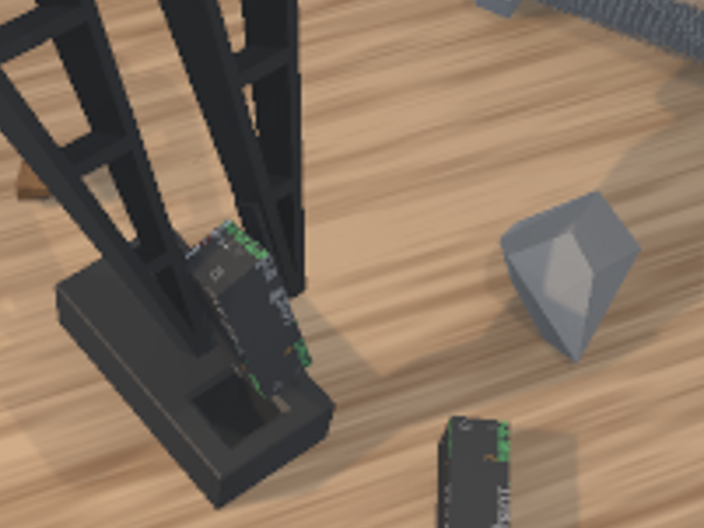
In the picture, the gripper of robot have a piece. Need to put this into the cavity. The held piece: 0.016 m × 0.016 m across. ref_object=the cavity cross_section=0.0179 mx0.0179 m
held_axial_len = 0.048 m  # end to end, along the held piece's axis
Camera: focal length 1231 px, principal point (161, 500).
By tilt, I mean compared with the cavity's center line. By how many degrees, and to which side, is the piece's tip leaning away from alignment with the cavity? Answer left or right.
19 degrees, right
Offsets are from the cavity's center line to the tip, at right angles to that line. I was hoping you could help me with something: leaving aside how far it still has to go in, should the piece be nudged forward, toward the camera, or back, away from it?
forward
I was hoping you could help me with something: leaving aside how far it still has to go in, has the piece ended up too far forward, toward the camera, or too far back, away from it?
back
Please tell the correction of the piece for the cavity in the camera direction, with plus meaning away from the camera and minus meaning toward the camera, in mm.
-5.9 mm
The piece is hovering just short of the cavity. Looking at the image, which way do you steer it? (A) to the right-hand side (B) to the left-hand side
B
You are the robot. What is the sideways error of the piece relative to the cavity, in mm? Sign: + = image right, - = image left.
+7.5 mm
